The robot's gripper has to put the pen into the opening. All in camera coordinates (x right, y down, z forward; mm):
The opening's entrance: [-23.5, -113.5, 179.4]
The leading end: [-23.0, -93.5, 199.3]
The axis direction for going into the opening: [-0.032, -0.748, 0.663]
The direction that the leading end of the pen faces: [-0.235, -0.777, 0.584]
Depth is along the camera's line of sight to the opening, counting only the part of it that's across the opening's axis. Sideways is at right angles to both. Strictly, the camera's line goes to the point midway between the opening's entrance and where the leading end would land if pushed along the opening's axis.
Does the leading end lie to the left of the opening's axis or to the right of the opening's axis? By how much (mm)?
Right, 6.6 mm
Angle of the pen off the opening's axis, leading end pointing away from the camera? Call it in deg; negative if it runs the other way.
-2
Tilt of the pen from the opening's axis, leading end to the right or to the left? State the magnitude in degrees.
Left, 12°
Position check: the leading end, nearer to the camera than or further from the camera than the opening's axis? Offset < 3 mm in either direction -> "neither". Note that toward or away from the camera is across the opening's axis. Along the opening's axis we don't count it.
Further
